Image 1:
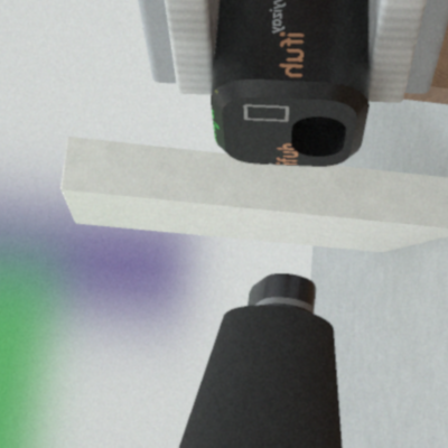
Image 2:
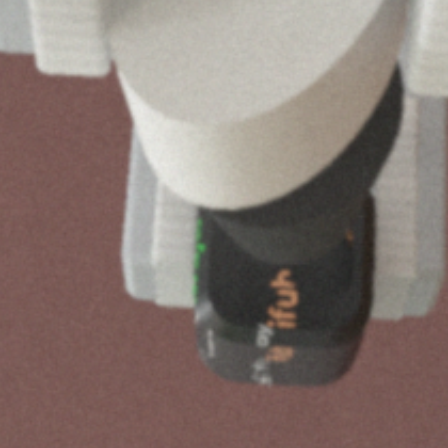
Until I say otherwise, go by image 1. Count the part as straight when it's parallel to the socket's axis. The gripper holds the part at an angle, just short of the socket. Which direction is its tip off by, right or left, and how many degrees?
Right, 5 degrees
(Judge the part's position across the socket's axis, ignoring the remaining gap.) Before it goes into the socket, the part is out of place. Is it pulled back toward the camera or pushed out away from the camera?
Pushed out
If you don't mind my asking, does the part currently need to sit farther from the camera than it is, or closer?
closer
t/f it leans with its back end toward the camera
true
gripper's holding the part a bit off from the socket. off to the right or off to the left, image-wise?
to the left
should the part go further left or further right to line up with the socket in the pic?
further right
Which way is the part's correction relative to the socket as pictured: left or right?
Right
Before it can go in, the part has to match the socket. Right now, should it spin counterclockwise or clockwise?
counterclockwise
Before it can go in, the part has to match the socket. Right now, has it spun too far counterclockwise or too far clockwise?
clockwise
